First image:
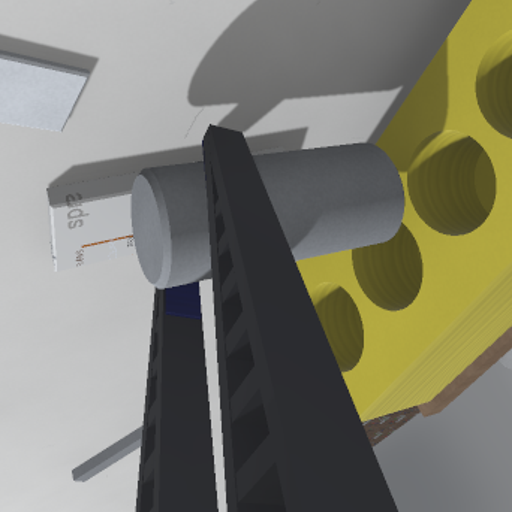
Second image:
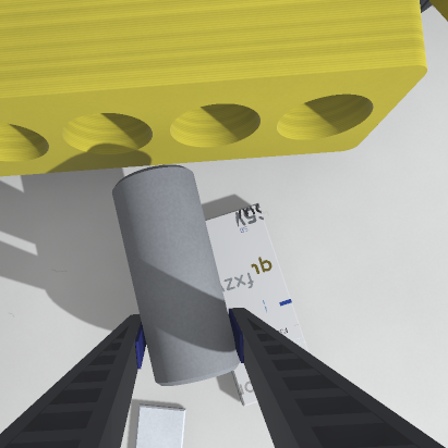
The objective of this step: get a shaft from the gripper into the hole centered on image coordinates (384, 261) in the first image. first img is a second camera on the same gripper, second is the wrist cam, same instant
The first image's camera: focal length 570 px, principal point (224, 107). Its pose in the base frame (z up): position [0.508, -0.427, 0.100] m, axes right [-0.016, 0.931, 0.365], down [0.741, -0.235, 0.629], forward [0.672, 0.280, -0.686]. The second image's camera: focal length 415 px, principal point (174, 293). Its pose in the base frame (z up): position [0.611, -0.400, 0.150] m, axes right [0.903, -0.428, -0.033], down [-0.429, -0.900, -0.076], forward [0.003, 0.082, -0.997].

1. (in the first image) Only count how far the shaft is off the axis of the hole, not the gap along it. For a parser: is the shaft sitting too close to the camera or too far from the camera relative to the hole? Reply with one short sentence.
It is too close to the camera.
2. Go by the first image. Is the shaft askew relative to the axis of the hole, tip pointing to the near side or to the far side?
near side
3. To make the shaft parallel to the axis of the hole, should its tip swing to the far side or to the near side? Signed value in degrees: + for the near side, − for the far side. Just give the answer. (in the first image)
-7.8
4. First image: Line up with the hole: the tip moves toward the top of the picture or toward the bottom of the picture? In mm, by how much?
down, 18.2 mm
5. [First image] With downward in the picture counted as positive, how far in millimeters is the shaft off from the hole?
-18.2 mm
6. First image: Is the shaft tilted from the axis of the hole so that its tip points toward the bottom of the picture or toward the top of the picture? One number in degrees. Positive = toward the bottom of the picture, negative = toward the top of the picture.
-5.6
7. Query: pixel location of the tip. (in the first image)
(373, 191)
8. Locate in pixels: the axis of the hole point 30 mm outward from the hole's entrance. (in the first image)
(297, 271)
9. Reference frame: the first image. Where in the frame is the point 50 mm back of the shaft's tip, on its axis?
(190, 221)
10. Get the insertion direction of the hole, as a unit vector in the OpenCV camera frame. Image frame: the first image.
[0.86, 0.06, 0.51]
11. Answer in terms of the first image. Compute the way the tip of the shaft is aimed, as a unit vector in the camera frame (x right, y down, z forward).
[0.91, -0.07, 0.41]
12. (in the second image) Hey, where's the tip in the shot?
(152, 181)
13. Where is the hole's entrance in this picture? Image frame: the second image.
(214, 127)
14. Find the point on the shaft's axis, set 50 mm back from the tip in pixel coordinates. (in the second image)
(190, 342)
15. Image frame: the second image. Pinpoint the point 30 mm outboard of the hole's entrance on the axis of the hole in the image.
(222, 230)
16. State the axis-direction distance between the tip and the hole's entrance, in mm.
11.4 mm
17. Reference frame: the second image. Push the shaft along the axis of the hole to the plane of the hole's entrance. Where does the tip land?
(150, 145)
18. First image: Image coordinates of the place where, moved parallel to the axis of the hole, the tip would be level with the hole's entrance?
(404, 190)
